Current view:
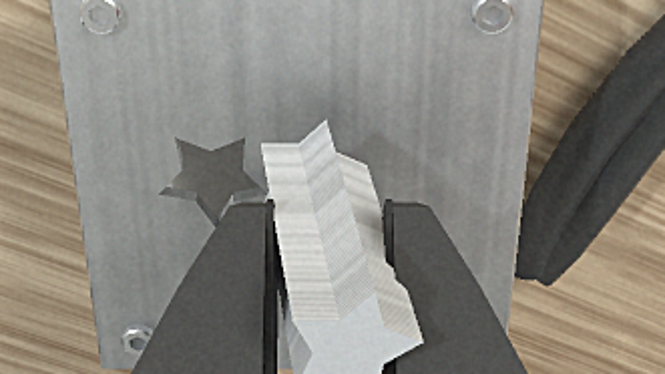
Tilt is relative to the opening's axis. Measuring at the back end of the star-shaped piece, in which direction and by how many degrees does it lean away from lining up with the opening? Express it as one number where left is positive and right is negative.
-8°
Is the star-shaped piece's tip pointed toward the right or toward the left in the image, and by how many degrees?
Toward the left, 8°
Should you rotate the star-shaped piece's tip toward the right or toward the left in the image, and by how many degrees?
Toward the right, 8°
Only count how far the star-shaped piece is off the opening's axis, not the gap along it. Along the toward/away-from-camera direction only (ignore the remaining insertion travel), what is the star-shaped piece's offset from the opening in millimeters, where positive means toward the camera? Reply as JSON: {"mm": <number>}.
{"mm": 7}
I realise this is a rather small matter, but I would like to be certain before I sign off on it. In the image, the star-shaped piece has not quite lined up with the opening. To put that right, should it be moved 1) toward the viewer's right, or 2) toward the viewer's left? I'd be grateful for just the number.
2
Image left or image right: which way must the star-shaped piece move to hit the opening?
Image left
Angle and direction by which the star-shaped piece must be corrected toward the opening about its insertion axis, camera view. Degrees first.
19° clockwise
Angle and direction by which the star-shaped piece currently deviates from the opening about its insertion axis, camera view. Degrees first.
19° counterclockwise
